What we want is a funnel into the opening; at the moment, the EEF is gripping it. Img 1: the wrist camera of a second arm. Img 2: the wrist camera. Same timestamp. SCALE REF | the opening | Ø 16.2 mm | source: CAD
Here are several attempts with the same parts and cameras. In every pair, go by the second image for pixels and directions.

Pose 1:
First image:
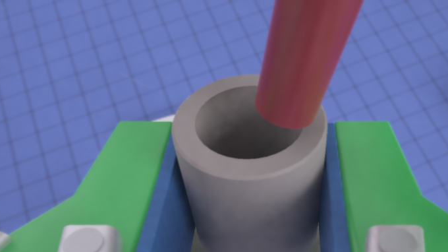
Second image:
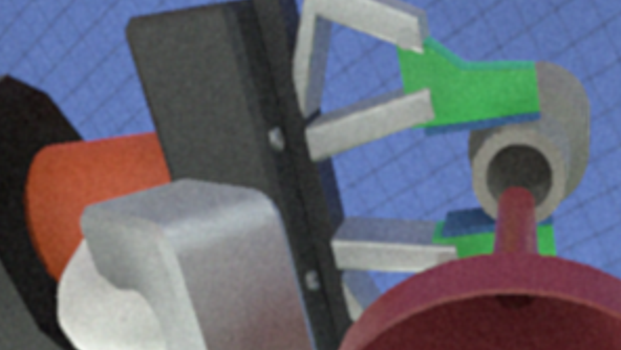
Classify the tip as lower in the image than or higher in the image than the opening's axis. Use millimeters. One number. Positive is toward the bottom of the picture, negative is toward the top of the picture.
5.4

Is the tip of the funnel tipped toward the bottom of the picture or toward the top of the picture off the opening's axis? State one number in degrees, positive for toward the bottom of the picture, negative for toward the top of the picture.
-13

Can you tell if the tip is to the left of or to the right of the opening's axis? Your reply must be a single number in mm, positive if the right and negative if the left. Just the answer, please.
-0.4

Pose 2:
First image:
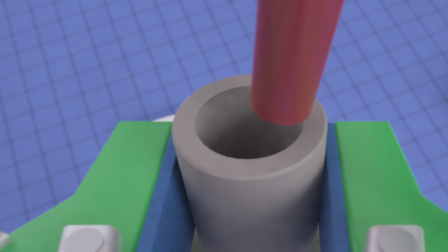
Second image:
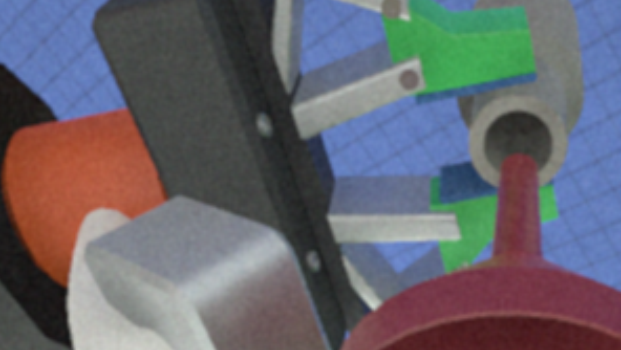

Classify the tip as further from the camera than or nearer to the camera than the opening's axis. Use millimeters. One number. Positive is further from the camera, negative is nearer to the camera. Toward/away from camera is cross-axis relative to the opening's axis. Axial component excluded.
4.7

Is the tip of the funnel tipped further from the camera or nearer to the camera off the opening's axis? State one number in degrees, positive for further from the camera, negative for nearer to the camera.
-8

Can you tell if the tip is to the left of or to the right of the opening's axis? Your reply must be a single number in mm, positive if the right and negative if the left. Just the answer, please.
0.5

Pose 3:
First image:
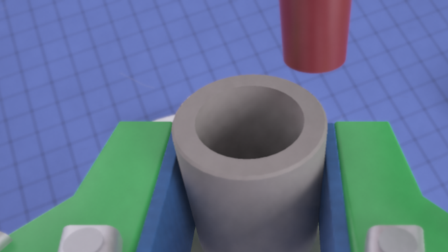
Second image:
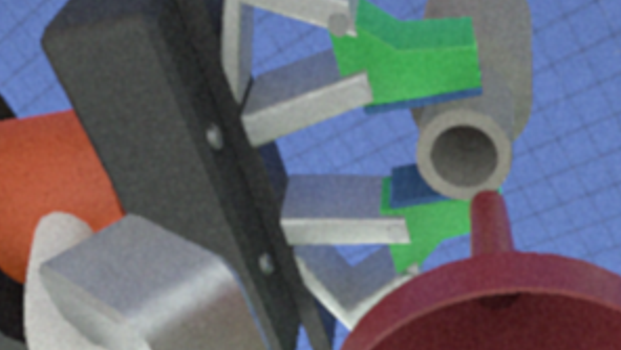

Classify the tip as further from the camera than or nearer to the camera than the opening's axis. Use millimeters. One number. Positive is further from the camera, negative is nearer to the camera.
8.0

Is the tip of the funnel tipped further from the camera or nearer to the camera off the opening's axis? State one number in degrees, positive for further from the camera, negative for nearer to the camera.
3

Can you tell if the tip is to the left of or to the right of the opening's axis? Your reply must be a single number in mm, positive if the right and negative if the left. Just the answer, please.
6.5

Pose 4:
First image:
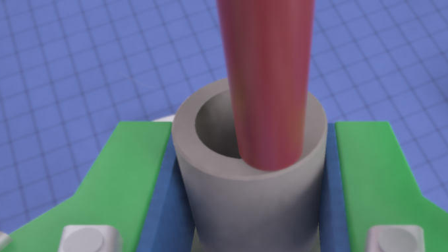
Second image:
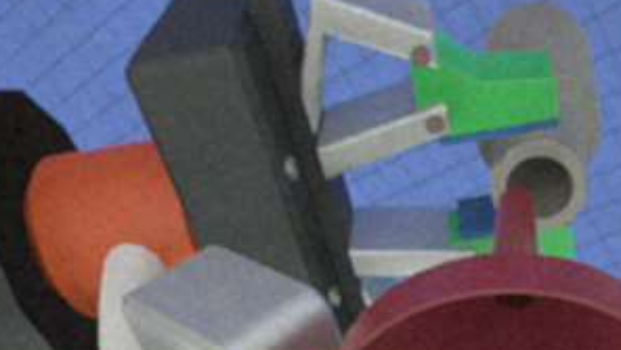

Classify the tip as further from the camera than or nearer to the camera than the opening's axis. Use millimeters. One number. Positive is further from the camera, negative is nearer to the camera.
4.0

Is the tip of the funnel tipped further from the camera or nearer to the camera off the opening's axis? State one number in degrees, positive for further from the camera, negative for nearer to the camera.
0

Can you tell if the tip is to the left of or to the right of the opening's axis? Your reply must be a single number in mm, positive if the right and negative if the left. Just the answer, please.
-5.5

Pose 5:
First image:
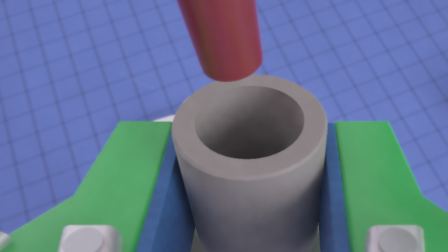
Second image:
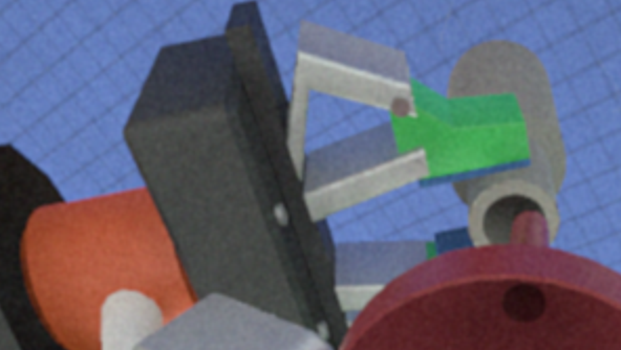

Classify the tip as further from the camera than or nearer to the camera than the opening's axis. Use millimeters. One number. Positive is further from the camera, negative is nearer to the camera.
-2.4

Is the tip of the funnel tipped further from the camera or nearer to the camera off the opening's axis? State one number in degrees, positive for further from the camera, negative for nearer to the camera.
6

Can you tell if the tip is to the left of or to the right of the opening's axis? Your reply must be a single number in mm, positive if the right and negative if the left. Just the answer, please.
3.9

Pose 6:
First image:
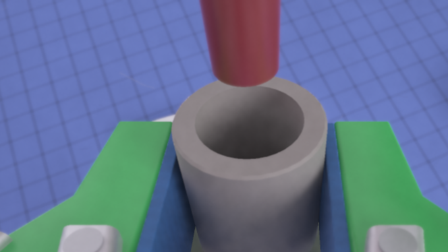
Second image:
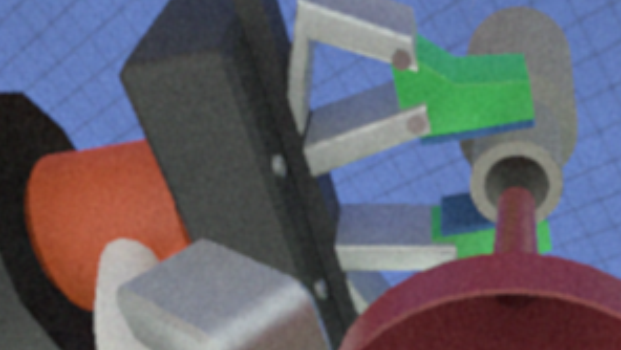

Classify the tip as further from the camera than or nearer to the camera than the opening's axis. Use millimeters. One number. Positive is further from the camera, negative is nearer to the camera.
0.0

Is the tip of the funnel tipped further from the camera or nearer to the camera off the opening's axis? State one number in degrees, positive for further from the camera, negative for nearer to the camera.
0

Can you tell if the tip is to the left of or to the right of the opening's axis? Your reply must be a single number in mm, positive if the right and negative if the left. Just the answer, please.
0.0
